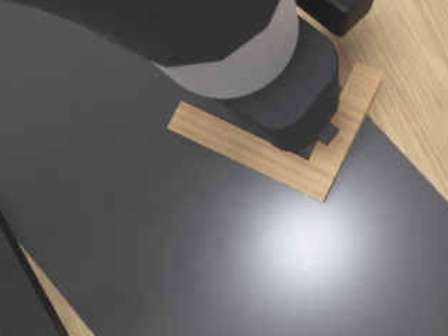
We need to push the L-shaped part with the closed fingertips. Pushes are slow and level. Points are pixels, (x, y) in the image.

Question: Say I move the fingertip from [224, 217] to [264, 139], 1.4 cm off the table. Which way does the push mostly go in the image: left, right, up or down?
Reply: up

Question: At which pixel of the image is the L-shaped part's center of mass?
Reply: [291, 140]

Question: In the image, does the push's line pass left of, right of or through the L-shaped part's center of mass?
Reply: Left of it

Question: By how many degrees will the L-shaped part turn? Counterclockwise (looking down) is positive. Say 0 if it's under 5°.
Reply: -16
